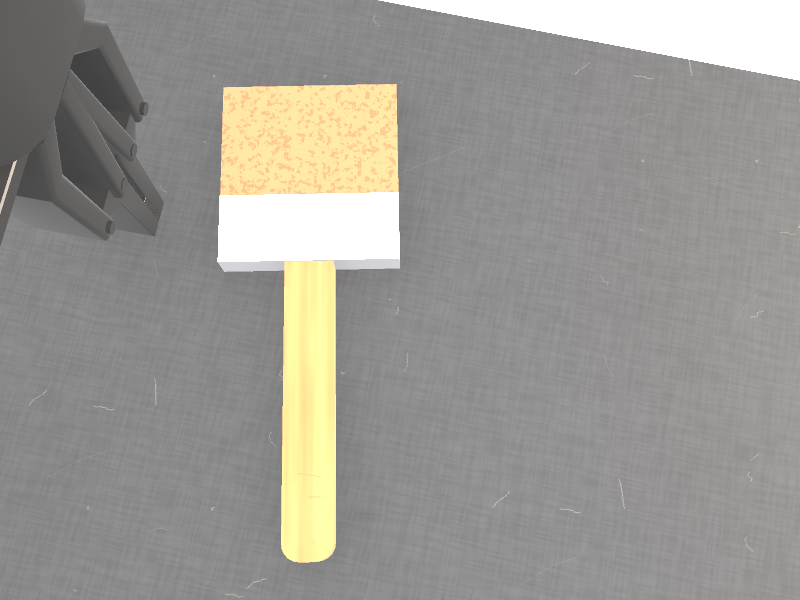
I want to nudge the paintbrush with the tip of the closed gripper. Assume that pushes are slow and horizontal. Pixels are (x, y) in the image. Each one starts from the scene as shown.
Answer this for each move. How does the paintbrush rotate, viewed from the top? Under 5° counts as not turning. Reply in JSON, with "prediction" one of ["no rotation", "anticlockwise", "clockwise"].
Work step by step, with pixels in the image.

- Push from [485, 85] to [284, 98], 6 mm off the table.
Center of mass: [310, 250]
Looking along the push, its line passes 63 mm right of the center of mass.
Pushing on the right turns it counterclockwise.
Answer: {"prediction": "anticlockwise"}

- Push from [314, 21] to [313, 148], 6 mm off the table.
Center of mass: [310, 250]
Looking along the push, its line passes 1 mm left of the center of mass.
That leaves almost no lever to turn it.
Answer: {"prediction": "no rotation"}

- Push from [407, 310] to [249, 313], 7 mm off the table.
Center of mass: [310, 250]
Looking along the push, its line passes 24 mm left of the center of mass.
Pushing on the left turns it clockwise.
Answer: {"prediction": "clockwise"}
